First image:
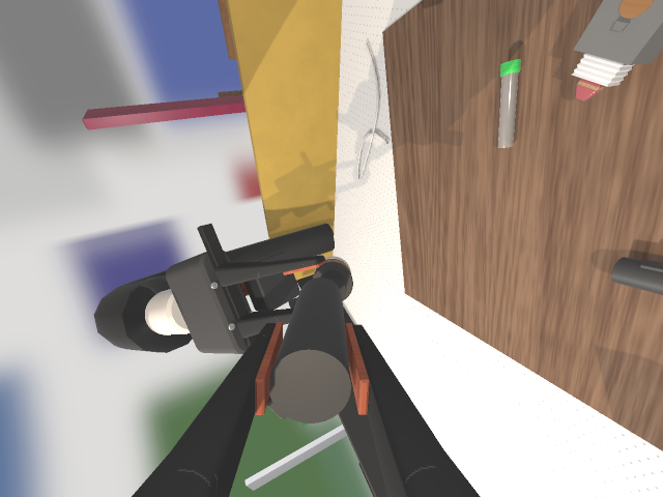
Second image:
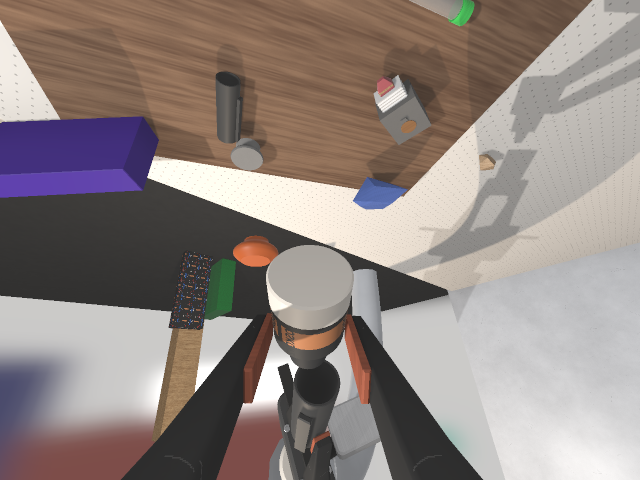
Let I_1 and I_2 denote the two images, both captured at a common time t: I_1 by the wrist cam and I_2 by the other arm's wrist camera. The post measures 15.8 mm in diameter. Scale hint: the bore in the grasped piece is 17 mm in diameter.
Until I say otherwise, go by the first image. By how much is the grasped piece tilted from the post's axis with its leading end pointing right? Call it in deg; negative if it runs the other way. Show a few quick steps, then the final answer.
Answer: Leading end at (320, 298)
50 mm back along its center line: (312, 367)
If it were straight, that would be at (309, 358)
The difference has a component of 3.5 px right
At about 3.92 px/mm, that's 3.5 / 3.92 = 0.9 mm
Its back end leans asin(0.9 / 50) = 1° that way, so its leading end points left
So: -1

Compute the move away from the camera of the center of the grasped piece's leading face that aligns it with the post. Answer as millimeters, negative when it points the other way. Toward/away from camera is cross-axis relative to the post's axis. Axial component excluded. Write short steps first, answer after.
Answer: The first image: leading end at (320, 298), post at (331, 298)
The second image: leading end at (317, 380), post at (308, 362)
Let g be the gap along the axis, d the offset away from the first image's camera, and s the offset to the right in the first image
s ≈ -5.1 mm
In the first image it looks 0.2 mm out along the axis: 0.3 g + 0.95 d + 0.06 s = 0.2
In the second image it looks 6.5 mm out along the axis: 0.43 g + 0.4 d - 0.81 s = 6.5
Solving: g = 7.1 mm, d = -1.7 mm
So: 1.7

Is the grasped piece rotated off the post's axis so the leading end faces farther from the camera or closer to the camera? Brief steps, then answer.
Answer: Leading end at (320, 298)
50 mm back along its center line: (312, 367)
If it were straight, that would be at (309, 358)
The difference has a component of 8.9 px farther from the camera
At about 3.68 px/mm, that's 8.9 / 3.68 = 2.4 mm
Its back end leans asin(2.4 / 50) = 3° that way, so its leading end points closer to the camera
So: Closer
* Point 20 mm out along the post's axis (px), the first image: (331, 313)
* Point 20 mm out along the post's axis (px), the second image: (307, 383)
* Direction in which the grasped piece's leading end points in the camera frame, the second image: [0.09, -0.77, -0.63]
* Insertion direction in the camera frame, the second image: [0.04, -0.77, -0.63]
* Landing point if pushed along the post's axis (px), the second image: (317, 372)
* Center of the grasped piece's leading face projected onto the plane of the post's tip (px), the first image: (321, 293)

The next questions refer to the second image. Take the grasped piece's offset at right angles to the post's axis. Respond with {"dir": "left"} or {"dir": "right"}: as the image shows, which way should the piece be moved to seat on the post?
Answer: {"dir": "left"}

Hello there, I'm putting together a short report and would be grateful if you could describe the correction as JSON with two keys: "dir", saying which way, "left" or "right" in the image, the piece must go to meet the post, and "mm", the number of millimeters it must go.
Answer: {"dir": "left", "mm": 4.1}
